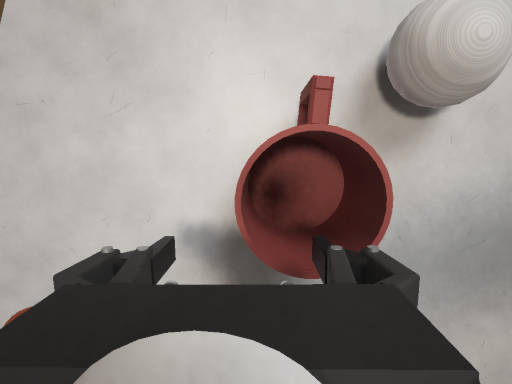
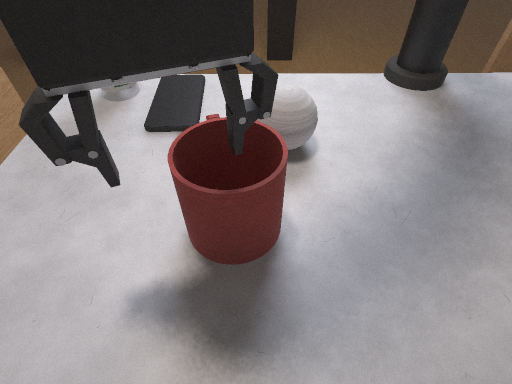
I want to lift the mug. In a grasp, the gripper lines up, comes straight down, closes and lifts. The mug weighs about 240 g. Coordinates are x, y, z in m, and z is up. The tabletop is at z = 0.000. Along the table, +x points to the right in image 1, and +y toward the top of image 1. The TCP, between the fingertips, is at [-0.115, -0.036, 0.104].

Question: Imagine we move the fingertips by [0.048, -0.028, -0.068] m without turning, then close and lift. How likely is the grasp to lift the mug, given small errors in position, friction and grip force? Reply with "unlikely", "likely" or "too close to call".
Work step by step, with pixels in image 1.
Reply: Open fingertips: [266, 253] and [359, 253]
Their height above the table: 0.036 m
Way in: clear.
The fingers overlap it by 0.052 m from their tips.
They only catch its edge, so the first finger pushes it aside.
Answer: unlikely

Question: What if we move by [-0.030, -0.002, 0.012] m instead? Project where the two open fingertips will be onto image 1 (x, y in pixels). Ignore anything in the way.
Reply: [105, 260] and [252, 260]

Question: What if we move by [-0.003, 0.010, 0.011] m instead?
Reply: [161, 235] and [311, 235]

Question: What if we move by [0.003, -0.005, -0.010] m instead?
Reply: [185, 250] and [313, 249]

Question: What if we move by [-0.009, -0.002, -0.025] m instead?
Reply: [173, 237] and [290, 236]

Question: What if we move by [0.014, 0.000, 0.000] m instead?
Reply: [201, 248] and [339, 248]

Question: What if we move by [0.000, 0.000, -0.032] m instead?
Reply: [190, 230] and [303, 229]

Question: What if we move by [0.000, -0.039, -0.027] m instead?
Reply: [190, 292] and [302, 292]

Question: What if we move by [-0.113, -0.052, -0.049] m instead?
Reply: [41, 293] and [137, 293]
